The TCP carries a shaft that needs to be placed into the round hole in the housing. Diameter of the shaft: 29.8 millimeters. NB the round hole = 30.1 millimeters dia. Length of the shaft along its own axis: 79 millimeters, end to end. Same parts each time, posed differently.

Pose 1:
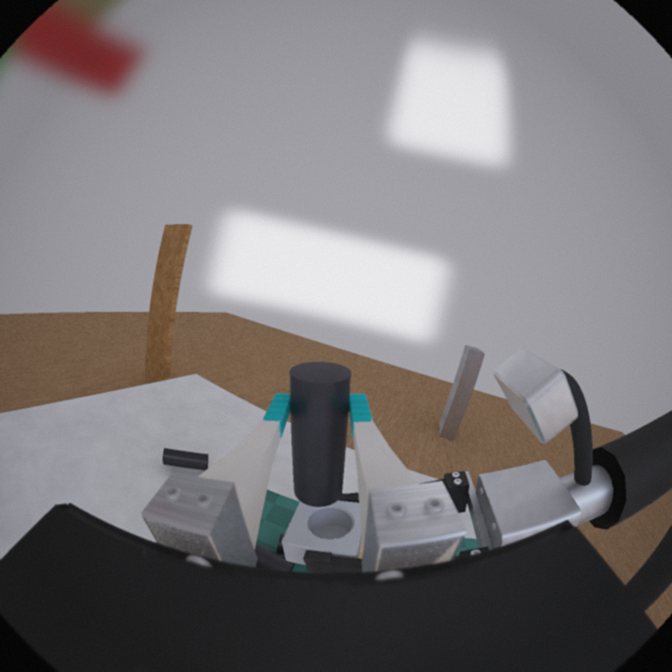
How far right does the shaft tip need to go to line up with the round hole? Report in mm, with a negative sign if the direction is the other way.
6.7
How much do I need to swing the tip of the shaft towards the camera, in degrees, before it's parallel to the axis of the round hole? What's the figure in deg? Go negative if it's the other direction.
2.2
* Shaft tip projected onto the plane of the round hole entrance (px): [319, 520]
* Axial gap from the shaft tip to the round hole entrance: 30.1 mm

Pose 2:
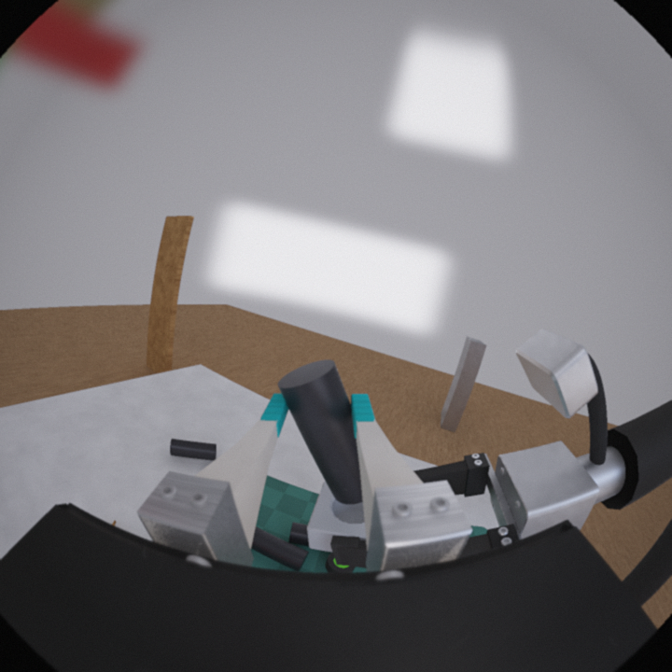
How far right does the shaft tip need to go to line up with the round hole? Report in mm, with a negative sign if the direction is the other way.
-0.3
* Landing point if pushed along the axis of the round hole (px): [354, 509]
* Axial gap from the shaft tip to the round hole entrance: 22.5 mm

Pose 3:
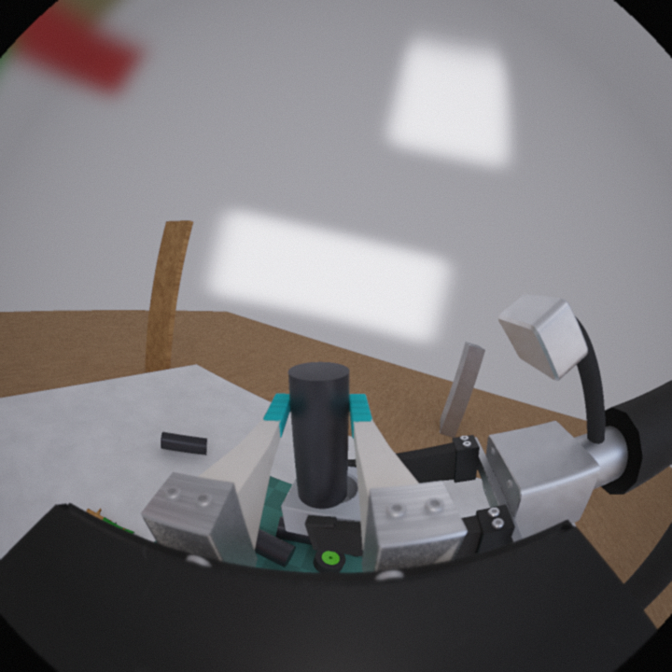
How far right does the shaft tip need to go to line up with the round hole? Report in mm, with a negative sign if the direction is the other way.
6.9
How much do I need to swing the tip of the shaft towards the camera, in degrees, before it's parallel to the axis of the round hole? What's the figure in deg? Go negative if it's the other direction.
0.0
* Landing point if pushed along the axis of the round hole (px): [322, 492]
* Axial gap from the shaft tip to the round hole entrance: 0.2 mm

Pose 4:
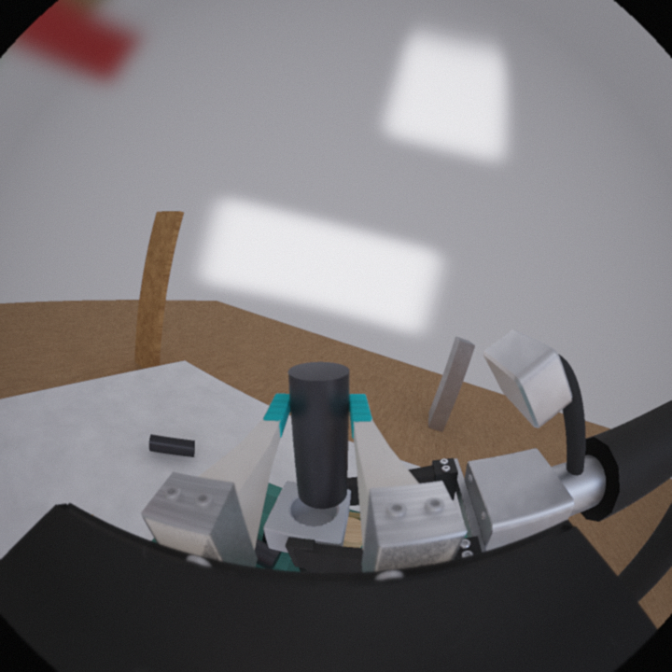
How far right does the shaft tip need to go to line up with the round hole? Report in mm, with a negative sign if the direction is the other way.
-5.8
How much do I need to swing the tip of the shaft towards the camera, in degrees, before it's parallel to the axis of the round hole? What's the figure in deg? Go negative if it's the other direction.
-2.2
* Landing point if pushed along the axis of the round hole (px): [322, 509]
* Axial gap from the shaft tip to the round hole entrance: 17.5 mm

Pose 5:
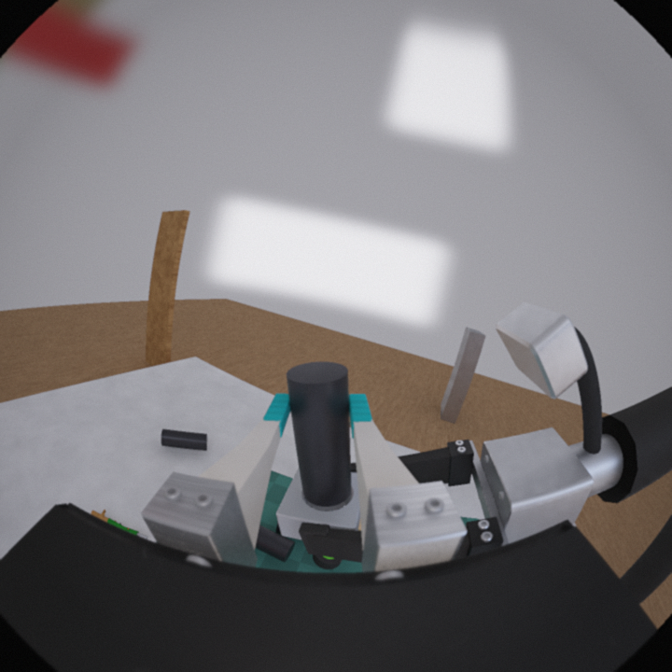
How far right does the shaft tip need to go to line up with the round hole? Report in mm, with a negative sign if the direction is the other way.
0.2
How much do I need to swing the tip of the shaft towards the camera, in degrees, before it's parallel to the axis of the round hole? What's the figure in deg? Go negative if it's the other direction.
-0.8
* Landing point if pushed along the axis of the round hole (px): [327, 495]
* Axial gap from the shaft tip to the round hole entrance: 5.5 mm

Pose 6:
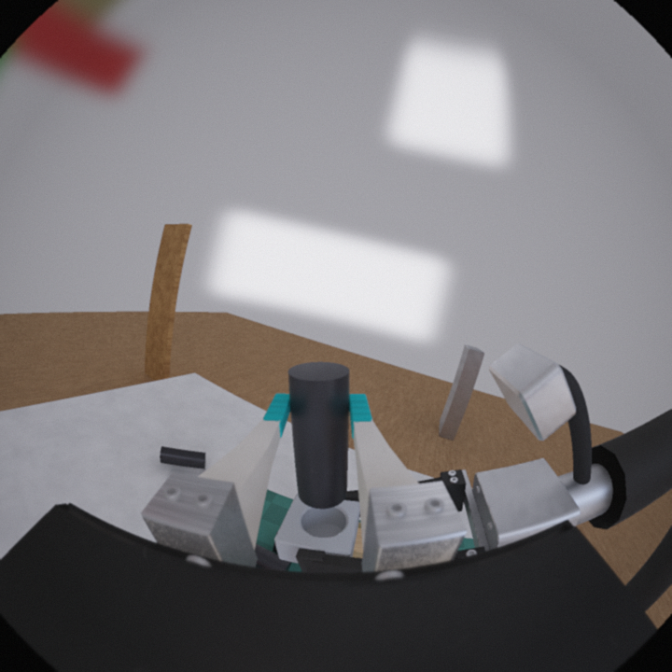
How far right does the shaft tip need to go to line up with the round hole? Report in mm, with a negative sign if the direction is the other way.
0.0
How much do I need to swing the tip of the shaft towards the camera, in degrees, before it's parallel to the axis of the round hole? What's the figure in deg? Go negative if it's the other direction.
0.0
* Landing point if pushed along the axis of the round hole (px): [323, 519]
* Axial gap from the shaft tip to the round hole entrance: 27.1 mm

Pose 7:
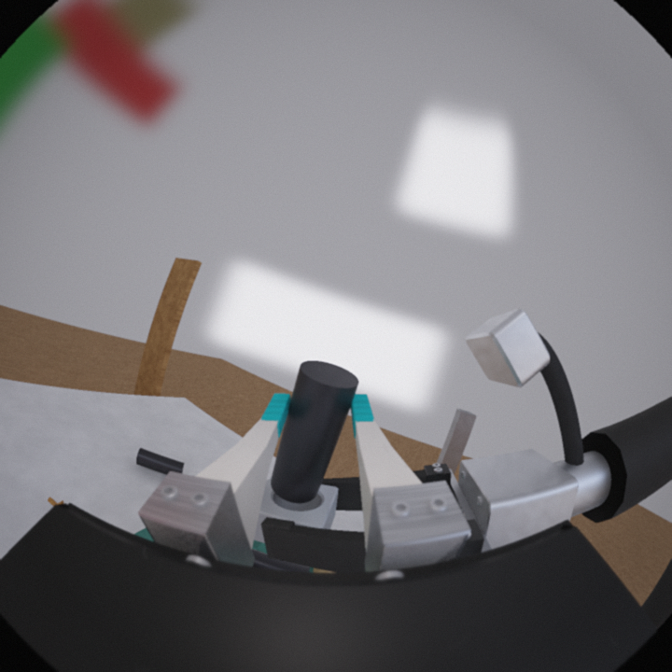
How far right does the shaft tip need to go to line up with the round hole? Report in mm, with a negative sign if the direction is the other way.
2.2
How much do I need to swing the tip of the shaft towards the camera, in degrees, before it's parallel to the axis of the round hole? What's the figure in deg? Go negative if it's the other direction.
16.9
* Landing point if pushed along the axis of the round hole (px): [294, 493]
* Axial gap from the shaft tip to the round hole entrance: 6.3 mm

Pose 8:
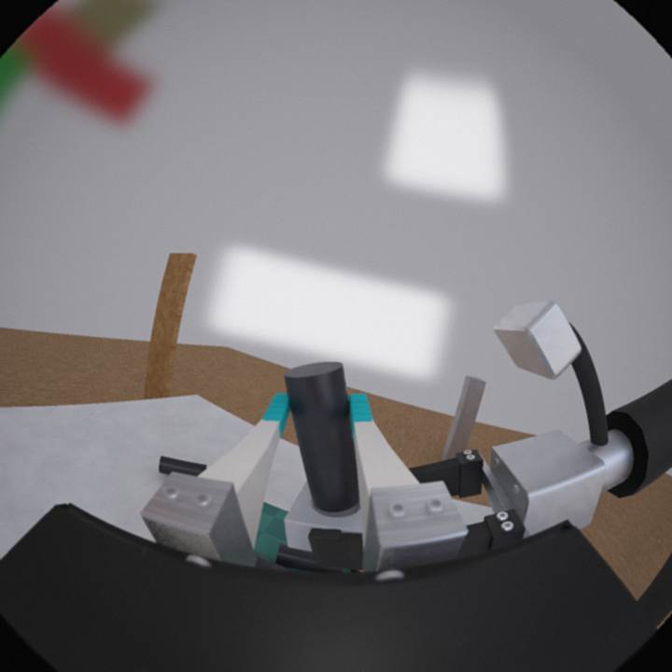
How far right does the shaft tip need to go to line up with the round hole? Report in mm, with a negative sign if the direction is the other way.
0.1
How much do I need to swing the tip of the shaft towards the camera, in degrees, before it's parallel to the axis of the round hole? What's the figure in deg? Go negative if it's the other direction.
3.2
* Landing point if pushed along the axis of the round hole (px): [337, 505]
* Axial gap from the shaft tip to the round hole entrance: 7.2 mm
